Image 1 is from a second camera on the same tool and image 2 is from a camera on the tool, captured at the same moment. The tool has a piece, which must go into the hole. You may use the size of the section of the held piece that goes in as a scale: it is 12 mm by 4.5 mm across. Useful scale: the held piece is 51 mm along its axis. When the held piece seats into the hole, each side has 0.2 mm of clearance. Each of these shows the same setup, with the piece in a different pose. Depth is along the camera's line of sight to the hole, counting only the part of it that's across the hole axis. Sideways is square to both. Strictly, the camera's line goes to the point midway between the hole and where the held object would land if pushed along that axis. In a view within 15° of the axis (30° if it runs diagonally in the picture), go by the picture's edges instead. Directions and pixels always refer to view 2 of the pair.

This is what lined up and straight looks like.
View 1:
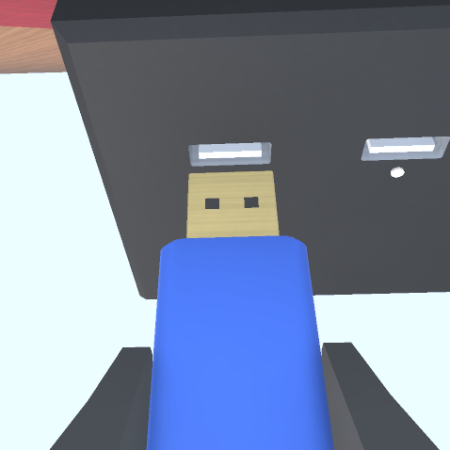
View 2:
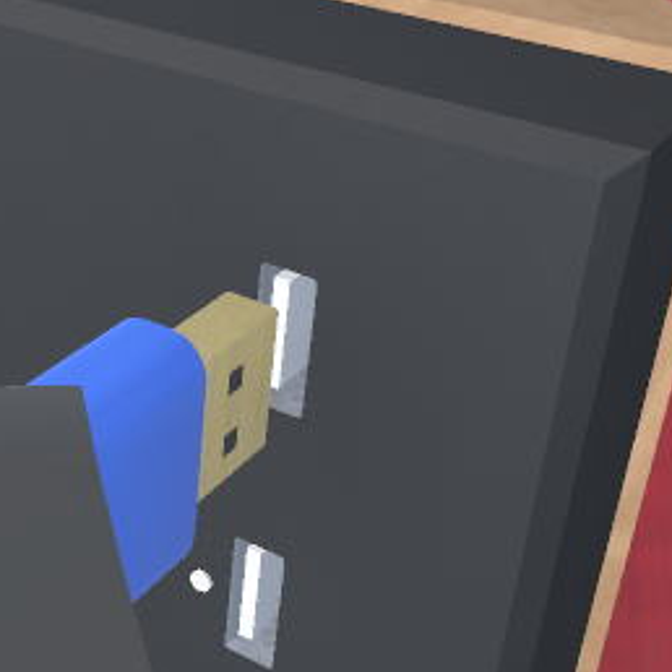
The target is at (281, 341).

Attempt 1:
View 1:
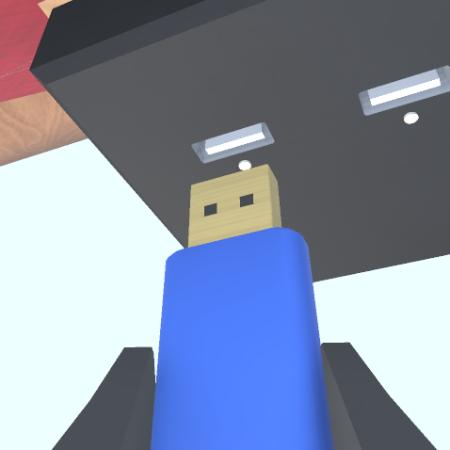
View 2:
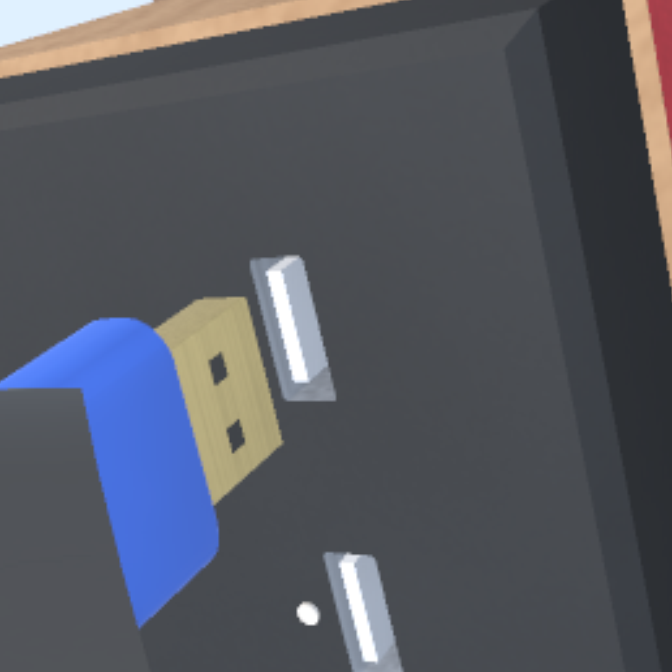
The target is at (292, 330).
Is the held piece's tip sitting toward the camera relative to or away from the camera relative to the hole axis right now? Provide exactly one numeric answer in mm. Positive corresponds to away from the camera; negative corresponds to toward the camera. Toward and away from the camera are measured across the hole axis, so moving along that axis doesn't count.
0.1

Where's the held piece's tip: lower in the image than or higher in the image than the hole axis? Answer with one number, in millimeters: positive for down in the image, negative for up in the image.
-0.1

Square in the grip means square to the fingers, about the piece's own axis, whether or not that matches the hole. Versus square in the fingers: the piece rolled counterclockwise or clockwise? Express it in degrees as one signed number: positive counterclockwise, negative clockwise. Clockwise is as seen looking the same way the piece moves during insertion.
21

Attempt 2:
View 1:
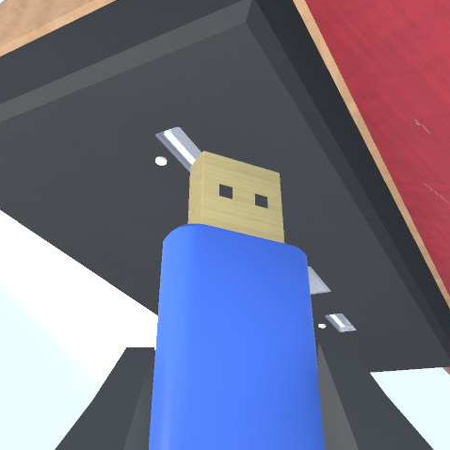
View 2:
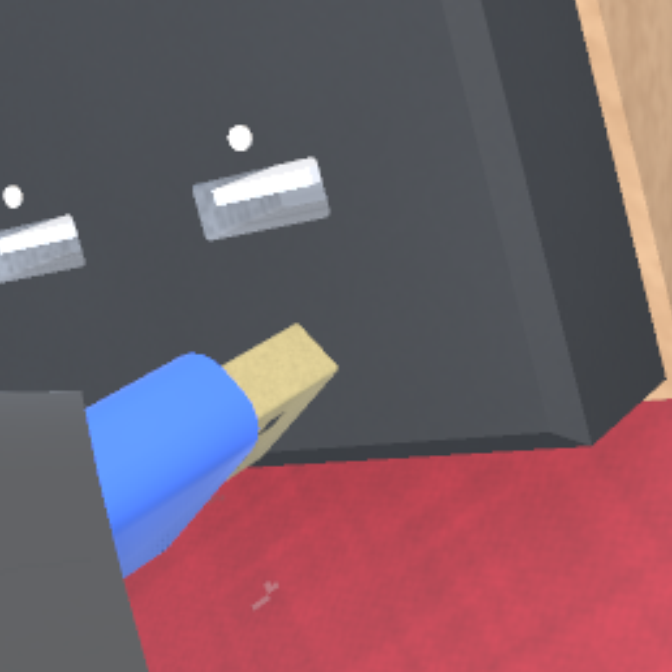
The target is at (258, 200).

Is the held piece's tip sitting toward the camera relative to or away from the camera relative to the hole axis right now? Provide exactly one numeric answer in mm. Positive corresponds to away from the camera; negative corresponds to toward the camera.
-1.9

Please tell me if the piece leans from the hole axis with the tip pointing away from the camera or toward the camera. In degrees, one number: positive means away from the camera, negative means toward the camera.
-5

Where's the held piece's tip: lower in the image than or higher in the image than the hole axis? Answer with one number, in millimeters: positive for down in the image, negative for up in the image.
13.9

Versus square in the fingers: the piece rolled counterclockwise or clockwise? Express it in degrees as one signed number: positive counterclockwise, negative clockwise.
-28
